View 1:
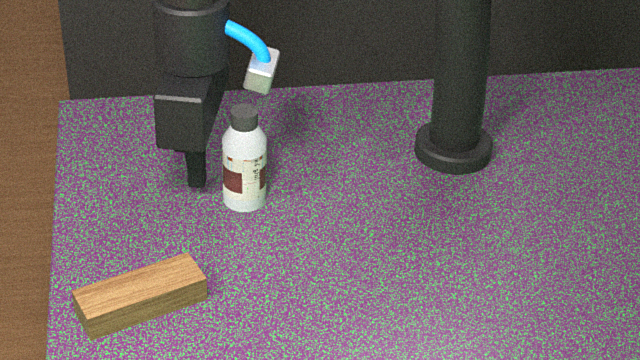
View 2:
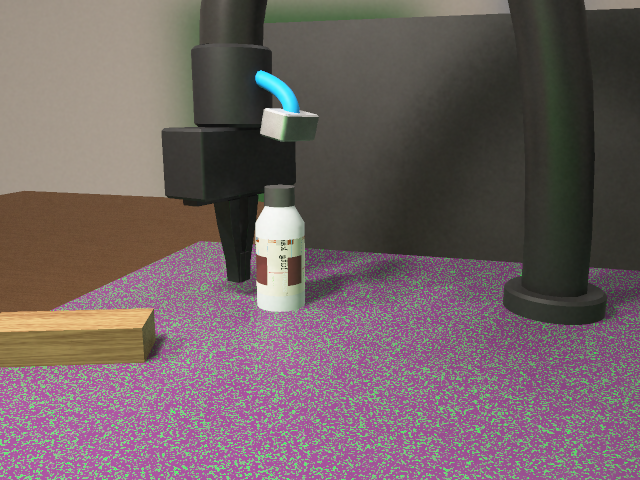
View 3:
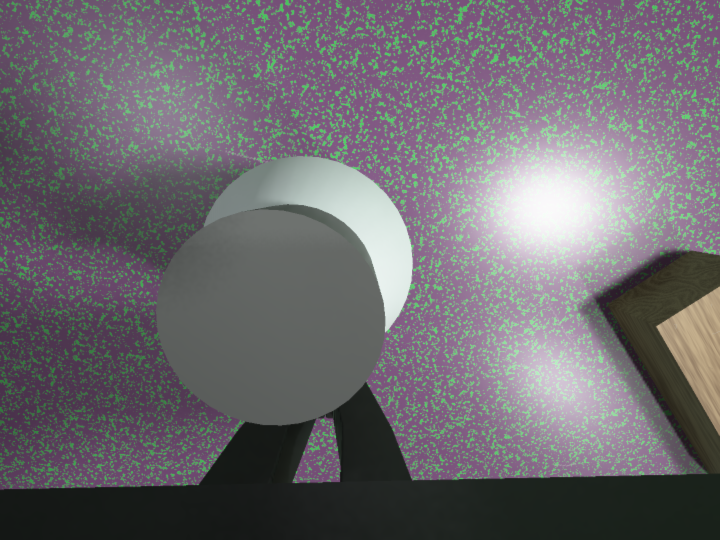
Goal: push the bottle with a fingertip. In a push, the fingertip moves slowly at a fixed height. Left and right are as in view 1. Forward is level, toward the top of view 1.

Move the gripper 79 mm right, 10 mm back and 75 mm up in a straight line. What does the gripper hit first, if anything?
The bottle
